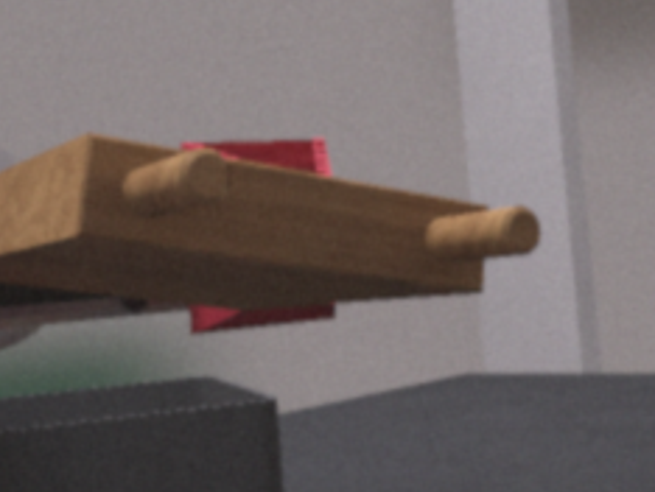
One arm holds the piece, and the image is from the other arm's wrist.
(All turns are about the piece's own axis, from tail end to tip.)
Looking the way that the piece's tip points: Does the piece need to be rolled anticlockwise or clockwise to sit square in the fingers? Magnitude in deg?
11° clockwise
